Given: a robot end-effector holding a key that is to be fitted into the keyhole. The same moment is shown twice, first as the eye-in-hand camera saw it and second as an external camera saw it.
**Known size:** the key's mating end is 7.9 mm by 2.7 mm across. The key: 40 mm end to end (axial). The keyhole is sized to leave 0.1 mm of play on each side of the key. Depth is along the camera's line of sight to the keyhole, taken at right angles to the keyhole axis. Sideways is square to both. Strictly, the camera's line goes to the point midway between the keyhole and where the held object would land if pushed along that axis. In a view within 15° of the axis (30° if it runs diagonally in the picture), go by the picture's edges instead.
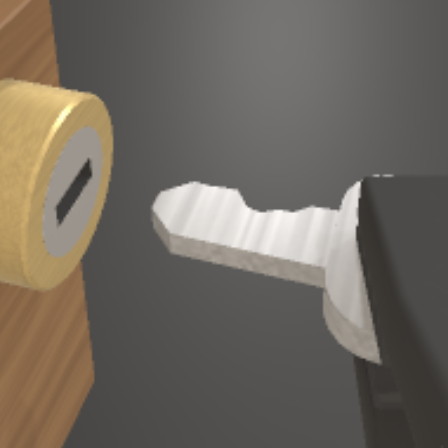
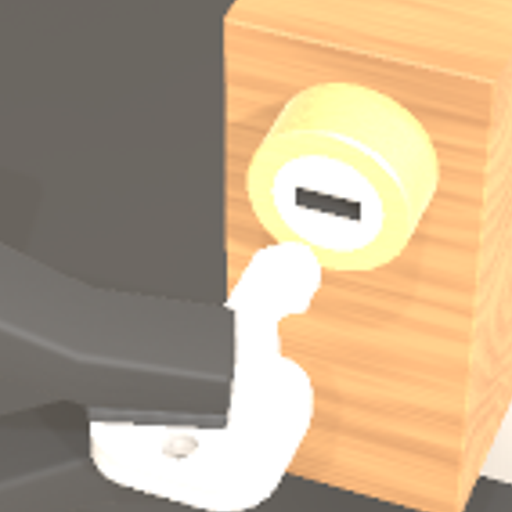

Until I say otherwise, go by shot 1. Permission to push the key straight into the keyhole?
Yes. It's lined up and straight, so guide it straight in.
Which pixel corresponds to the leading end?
(156, 209)
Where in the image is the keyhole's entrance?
(74, 190)
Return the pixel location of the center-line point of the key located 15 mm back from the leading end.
(295, 239)
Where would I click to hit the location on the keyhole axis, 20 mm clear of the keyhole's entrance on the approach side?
(253, 229)
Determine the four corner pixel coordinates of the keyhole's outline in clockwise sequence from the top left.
(89, 155), (91, 176), (57, 228), (55, 207)
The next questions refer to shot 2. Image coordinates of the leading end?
(298, 252)
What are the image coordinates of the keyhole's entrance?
(327, 203)
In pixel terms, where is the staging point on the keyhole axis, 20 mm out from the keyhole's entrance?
(266, 309)
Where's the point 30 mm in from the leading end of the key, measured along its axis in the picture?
(198, 423)
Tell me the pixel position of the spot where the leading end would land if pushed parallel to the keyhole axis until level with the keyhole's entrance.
(327, 204)
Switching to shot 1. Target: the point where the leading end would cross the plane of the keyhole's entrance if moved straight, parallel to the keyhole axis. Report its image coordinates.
(74, 191)
